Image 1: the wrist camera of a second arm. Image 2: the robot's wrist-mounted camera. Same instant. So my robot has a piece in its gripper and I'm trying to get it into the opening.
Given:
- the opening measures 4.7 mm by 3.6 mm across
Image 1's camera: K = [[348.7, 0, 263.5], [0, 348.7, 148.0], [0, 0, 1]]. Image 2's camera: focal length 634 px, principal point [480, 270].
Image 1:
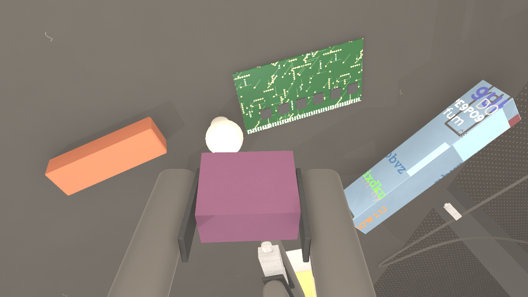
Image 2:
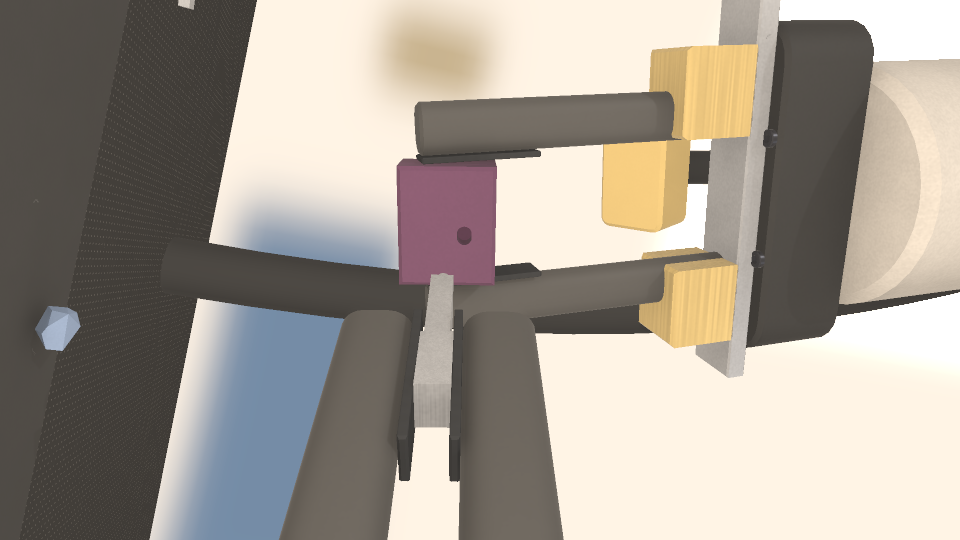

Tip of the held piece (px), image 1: [266, 244]
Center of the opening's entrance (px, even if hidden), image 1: [254, 221]
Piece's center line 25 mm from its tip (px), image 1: [275, 272]
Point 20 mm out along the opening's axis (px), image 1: [255, 250]
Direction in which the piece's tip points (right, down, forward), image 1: [-0.16, -0.69, -0.71]
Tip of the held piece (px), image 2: [443, 281]
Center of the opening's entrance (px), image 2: [464, 235]
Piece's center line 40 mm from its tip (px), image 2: [433, 398]
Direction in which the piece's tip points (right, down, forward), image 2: [-0.01, -0.44, 0.90]
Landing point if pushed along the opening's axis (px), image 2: [447, 252]
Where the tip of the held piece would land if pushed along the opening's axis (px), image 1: [267, 210]
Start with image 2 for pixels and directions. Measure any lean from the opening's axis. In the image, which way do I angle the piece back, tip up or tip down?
Tip down
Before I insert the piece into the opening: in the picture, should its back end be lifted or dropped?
Lifted
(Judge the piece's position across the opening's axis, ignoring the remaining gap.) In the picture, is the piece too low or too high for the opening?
It's too low in the picture.
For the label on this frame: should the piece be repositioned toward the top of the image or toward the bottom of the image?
Top
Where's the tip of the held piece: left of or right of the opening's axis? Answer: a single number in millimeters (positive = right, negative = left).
-4.1
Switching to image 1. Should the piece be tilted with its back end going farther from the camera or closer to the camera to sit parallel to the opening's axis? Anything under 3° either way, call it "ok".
ok
